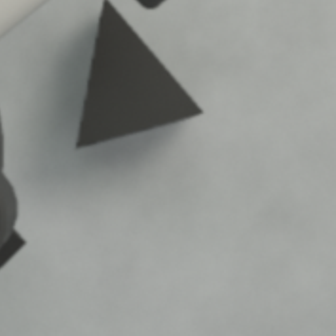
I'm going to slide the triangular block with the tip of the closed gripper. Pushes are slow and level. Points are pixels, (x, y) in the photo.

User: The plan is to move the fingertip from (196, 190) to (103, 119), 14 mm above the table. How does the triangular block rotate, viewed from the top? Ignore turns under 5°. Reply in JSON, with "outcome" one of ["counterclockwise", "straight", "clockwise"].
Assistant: {"outcome": "clockwise"}
